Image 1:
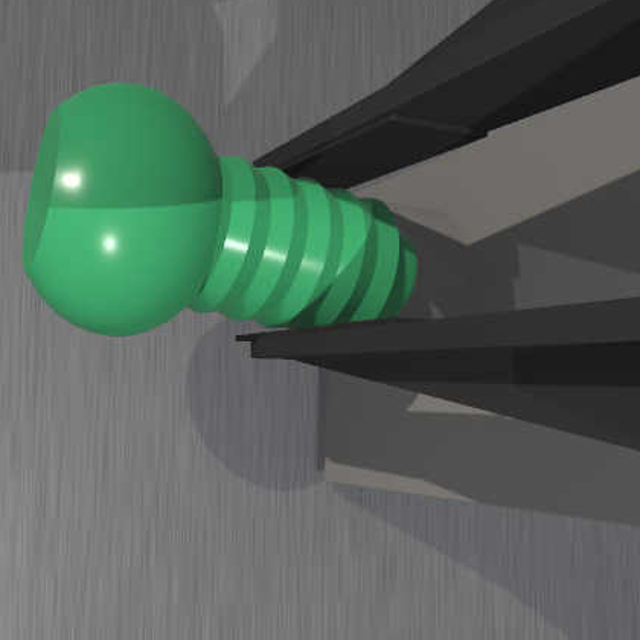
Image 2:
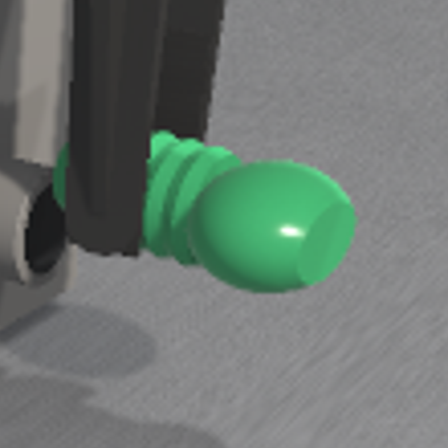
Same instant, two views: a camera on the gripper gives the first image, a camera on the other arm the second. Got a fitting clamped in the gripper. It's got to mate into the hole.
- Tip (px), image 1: (384, 279)
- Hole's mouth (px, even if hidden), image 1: (355, 269)
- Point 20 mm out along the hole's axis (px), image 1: (254, 254)
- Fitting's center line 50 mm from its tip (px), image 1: (80, 199)
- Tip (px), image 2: (75, 170)
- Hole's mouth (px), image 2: (48, 229)
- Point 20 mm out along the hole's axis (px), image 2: (136, 251)
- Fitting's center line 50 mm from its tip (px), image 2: (300, 235)
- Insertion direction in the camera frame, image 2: [-0.85, -0.31, 0.42]
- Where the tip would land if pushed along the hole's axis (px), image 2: (61, 167)
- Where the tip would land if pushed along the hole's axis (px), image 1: (400, 281)

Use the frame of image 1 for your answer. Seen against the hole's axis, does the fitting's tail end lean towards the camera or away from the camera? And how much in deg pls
Away, 2°

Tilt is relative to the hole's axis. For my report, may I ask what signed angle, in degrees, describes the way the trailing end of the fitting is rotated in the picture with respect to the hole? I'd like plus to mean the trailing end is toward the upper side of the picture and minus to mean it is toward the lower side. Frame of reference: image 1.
+6°

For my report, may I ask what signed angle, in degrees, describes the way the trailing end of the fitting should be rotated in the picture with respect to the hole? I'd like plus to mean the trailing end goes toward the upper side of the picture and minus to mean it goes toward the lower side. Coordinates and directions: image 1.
-6°

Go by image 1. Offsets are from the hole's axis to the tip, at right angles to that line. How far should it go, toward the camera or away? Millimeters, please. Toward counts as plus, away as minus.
-12.1 mm

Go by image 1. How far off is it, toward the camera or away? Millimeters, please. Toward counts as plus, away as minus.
+12.1 mm

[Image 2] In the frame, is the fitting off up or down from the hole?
up

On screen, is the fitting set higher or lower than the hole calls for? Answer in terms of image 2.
higher
